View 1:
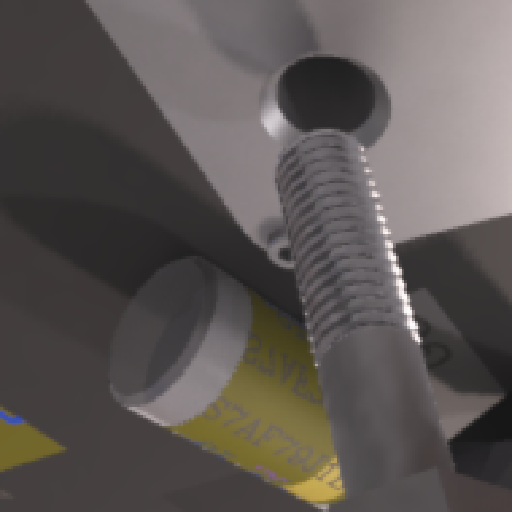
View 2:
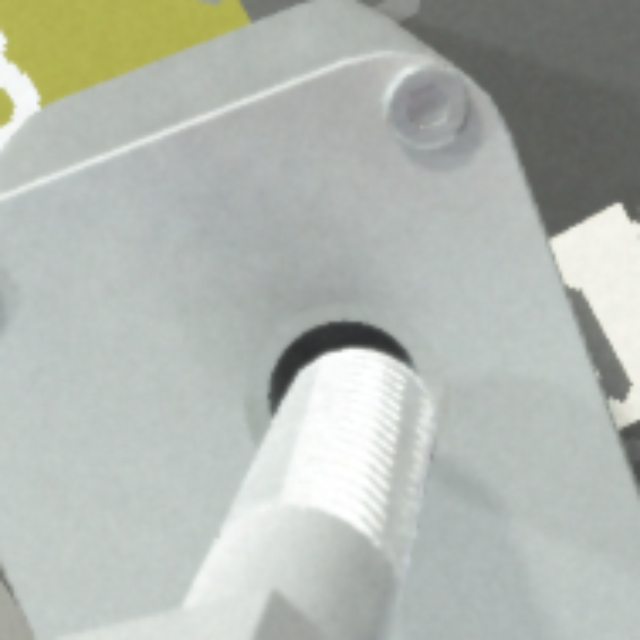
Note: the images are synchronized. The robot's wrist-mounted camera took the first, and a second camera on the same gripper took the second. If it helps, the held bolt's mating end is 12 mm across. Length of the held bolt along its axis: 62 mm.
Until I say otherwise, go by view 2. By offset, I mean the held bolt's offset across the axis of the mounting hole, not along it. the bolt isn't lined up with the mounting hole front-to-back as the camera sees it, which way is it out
forward, toward the camera

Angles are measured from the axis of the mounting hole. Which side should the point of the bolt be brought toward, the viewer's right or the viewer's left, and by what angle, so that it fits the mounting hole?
The viewer's left, 12°

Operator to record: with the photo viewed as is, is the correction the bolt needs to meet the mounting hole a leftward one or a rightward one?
Leftward
